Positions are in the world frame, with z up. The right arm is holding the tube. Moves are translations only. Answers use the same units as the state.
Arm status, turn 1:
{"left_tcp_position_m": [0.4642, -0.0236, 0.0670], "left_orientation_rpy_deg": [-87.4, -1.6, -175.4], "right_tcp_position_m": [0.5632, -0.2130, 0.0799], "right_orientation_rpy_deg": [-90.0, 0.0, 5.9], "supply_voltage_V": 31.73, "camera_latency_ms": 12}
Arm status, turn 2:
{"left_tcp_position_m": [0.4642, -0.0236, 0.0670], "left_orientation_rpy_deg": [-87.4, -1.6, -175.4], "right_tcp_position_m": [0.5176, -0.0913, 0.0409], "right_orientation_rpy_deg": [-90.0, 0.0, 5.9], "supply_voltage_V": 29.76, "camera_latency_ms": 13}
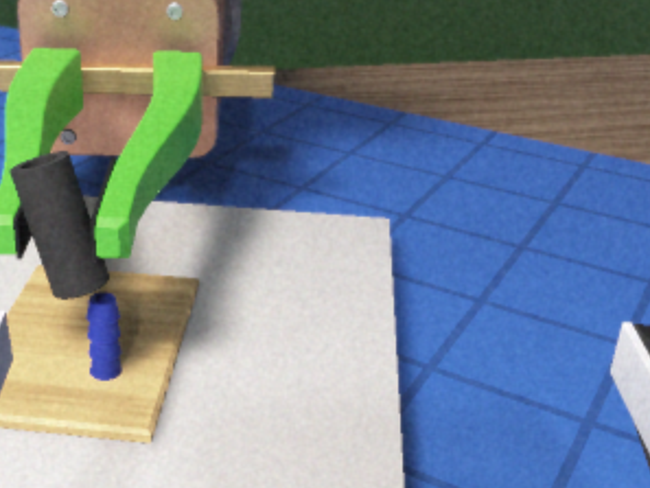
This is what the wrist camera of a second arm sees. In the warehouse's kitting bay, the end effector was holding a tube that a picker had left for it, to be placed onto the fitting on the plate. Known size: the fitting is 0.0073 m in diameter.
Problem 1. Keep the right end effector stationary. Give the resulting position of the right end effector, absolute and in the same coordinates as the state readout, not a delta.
[0.5176, -0.0913, 0.0409]
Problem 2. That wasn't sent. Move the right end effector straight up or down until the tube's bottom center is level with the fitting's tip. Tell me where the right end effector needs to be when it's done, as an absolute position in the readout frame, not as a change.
[0.5176, -0.0913, 0.0381]
